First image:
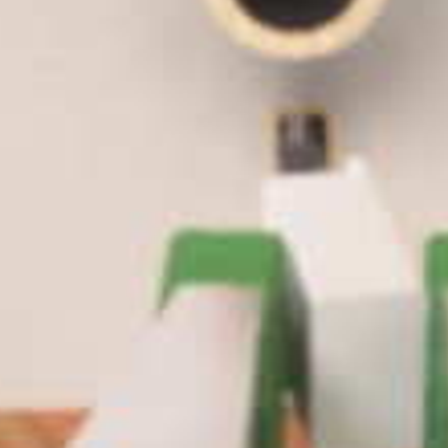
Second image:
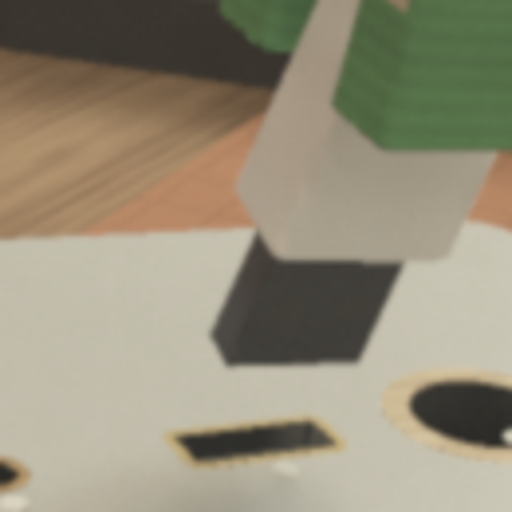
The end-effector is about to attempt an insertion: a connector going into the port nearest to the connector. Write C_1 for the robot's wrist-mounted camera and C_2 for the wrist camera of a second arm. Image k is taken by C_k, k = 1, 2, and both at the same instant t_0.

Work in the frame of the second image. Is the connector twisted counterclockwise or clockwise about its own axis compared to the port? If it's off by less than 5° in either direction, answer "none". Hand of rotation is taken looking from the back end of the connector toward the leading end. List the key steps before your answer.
Across its leading end, its midline runs from (215, 352) to (350, 349)
Matched to the port, that would run from (216, 354) to (348, 347)
So it's rolled about 2° clockwise
Final answer: none
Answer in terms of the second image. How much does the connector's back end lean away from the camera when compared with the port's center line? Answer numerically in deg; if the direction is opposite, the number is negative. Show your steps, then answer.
If it were straight, the connector would be seen about 67° from end-on
It's seen about 59° from end-on
Its back end leans 67 - 59 = 8° towards the camera, so its leading end points away from the camera
Final answer: -8
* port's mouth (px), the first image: (304, 169)
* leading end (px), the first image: (296, 198)
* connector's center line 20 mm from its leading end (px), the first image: (332, 287)
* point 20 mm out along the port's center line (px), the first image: (298, 263)
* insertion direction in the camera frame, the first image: [0.02, -0.48, 0.88]
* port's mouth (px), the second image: (256, 441)
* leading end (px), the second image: (284, 351)
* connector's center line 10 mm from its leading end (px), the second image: (331, 247)
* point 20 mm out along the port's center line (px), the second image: (321, 211)
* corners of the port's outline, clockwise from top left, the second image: (171, 436), (312, 419), (339, 446), (197, 464)
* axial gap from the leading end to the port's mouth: 7.6 mm
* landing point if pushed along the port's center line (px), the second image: (260, 437)
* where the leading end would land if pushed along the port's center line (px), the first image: (298, 164)
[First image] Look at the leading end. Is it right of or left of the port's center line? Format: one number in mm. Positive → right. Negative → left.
-0.6
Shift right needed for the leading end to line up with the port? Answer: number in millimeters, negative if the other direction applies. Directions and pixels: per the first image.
0.6
